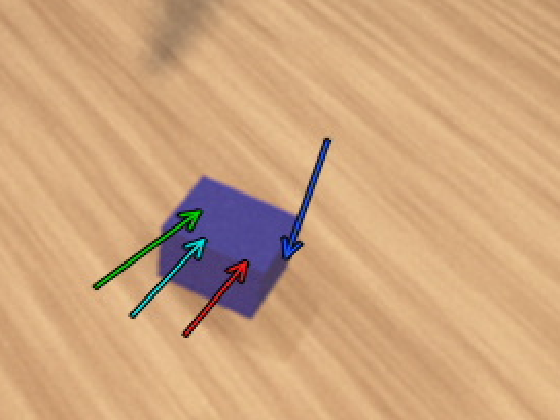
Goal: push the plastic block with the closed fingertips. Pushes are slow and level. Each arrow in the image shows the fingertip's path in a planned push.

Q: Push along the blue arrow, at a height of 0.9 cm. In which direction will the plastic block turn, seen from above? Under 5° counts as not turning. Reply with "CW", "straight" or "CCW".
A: CW
